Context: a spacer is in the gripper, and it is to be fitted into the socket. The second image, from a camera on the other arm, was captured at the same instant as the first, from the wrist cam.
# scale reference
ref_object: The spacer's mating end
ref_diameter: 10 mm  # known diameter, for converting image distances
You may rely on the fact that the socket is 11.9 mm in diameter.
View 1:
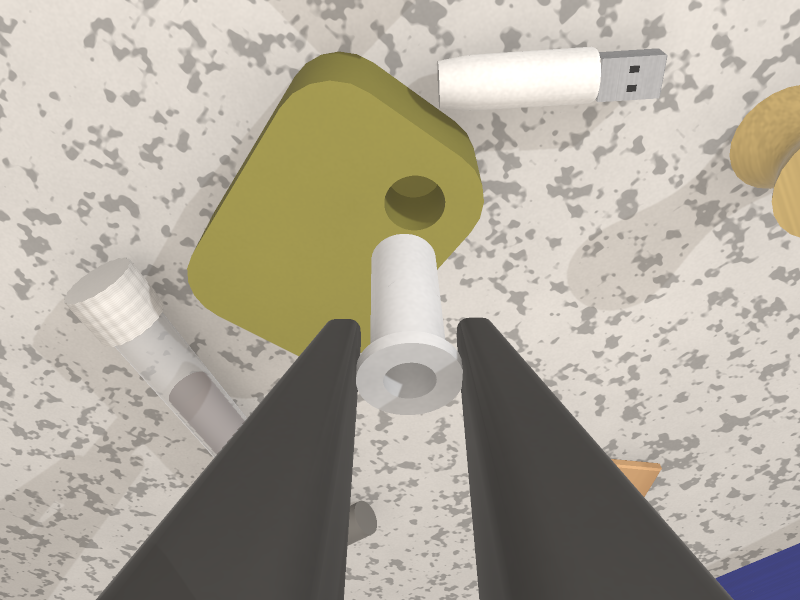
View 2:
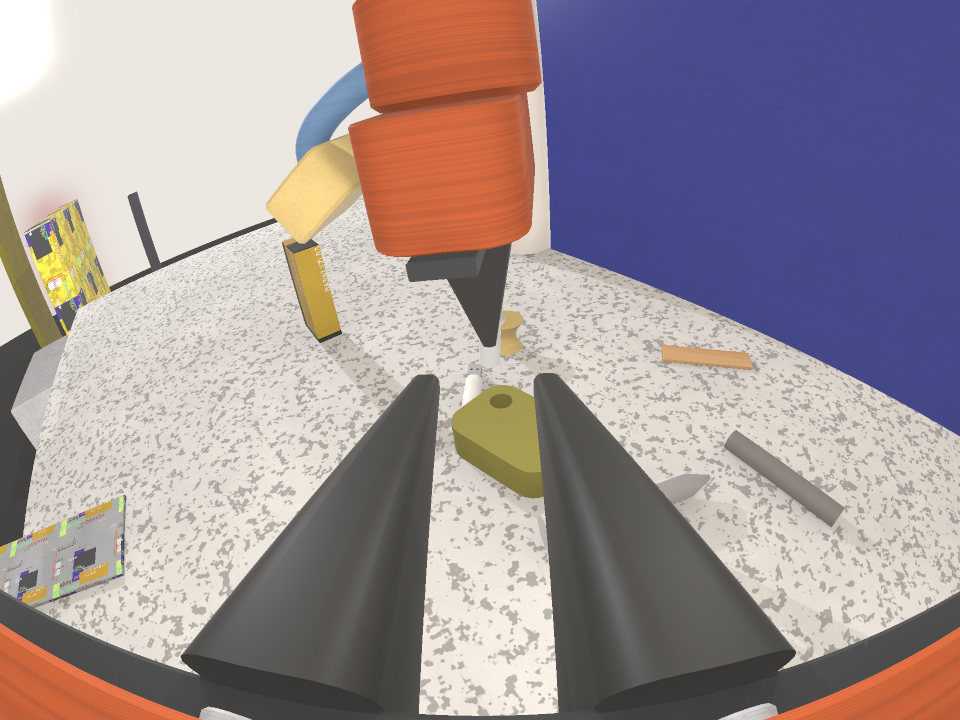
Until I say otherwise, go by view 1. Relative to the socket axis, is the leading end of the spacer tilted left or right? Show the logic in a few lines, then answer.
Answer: Leading end at (403, 260)
20 mm back along its center line: (408, 353)
If it were straight, that would be at (403, 344)
The difference has a component of 4.7 px right
At about 7.67 px/mm, that's 4.7 / 7.67 = 0.6 mm
Its back end leans asin(0.6 / 20) = 2° that way, so its leading end points left
Answer: left
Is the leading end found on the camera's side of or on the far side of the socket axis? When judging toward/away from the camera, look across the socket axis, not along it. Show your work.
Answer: View 1: leading end at (403, 260), socket at (414, 203)
View 2: leading end at (489, 361), socket at (501, 400)
Let g be the gap along the axis, d the offset away from view 1's camera, and s the offset to the right in view 1
s ≈ -2.1 mm
In view 1 it looks 8.6 mm out along the axis: 0.46 g + 0.89 d + 0.02 s = 8.6
In view 2 it looks 19.1 mm out along the axis: 0.76 g - 0.08 d + 0.64 s = 19.1
Solving: g = 26.5 mm, d = -4.0 mm
Answer: camera's side
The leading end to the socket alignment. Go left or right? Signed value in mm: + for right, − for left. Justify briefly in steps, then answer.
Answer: Leading end at (403, 260), socket at (414, 203)
Gap along the axis ≈ 26.3 mm
Pushed straight in, it lands at (403, 185)
Its miss has a component of 10.8 px left
Scale that way ≈ 5.21 px/mm
Offset = 10.8 / 5.21 = 2.1 mm
Answer: 2.1
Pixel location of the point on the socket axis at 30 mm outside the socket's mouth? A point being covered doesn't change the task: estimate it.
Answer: (417, 294)
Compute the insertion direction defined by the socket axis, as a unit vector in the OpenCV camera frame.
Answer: [0.00, -0.60, 0.80]
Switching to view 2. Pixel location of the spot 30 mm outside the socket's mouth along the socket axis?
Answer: (497, 352)
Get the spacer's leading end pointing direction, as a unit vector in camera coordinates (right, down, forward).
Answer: [0.00, 0.83, 0.56]
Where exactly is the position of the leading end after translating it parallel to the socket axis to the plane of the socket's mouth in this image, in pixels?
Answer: (493, 403)
